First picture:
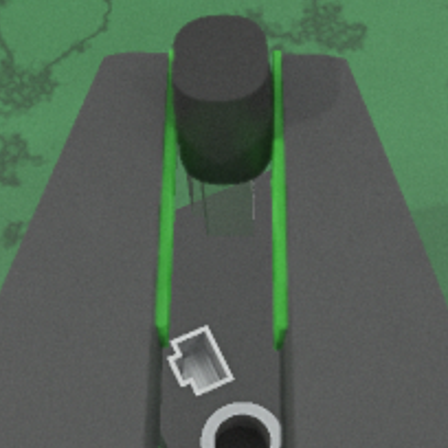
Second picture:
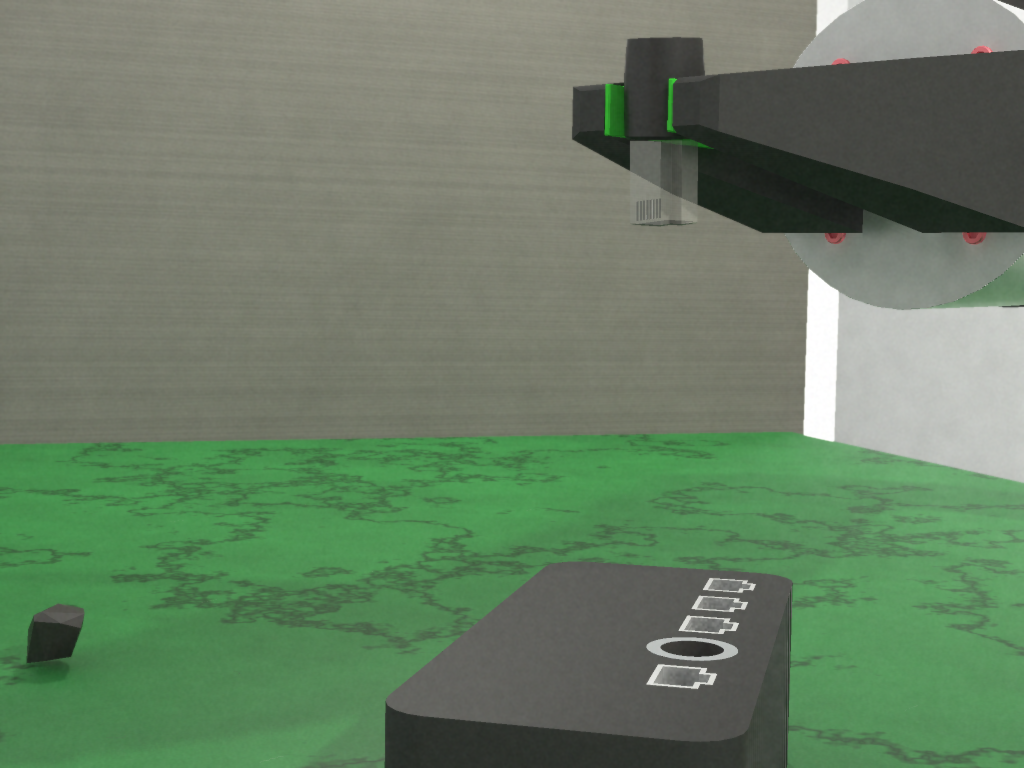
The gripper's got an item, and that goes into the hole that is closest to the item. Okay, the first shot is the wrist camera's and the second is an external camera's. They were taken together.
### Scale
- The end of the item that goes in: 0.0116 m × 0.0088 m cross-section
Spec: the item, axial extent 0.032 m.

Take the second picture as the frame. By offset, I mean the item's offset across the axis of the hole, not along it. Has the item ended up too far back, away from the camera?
Yes
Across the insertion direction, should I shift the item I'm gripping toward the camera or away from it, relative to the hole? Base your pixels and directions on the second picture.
I should shift it toward the camera.
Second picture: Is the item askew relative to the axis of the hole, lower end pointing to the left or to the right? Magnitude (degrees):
Right, 1 degree
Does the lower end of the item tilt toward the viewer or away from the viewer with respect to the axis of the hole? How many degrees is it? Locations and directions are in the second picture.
Away, 8 degrees
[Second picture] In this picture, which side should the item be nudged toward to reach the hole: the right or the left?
It should be nudged toward the right.
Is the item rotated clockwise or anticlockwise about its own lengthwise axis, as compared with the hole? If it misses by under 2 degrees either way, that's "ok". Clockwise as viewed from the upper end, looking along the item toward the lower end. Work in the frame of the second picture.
Clockwise
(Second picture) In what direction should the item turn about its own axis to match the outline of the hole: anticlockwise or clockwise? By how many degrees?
Anticlockwise, 26 degrees
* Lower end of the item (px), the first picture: (230, 202)
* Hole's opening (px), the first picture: (201, 360)
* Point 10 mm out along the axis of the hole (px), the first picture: (201, 348)
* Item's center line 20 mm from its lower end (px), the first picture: (224, 119)
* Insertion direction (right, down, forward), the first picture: [0.01, 0.58, 0.81]
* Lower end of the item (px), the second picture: (663, 223)
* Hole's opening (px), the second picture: (677, 676)
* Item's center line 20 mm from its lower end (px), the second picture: (664, 109)
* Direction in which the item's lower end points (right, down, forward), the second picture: [0.02, 0.98, 0.20]
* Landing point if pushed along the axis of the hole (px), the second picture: (653, 672)
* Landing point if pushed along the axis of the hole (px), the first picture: (222, 356)
